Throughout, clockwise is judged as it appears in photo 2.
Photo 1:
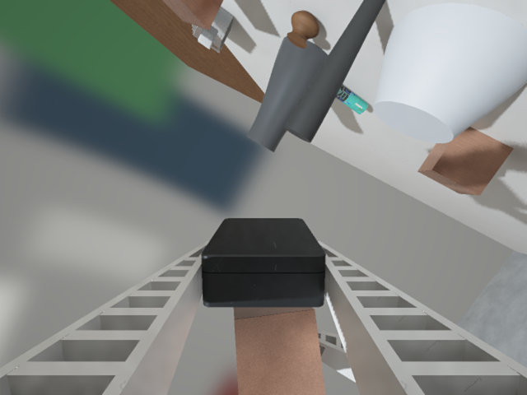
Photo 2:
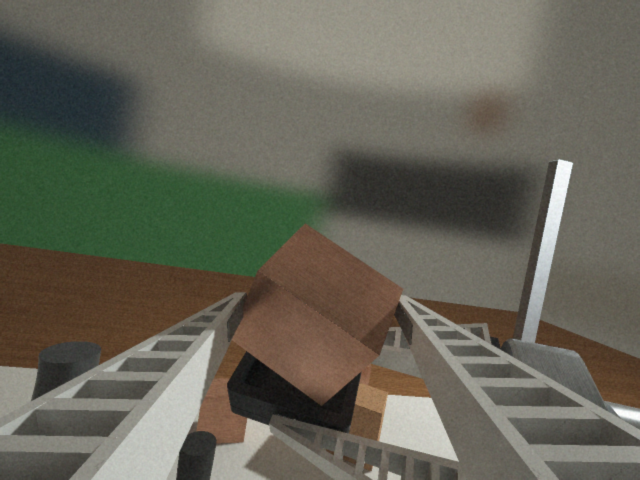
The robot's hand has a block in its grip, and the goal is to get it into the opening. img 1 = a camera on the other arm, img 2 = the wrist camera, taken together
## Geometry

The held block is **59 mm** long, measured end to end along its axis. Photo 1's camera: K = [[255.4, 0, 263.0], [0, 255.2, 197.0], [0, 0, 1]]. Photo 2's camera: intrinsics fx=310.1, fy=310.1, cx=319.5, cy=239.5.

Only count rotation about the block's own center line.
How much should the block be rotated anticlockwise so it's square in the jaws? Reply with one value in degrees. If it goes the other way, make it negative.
+26
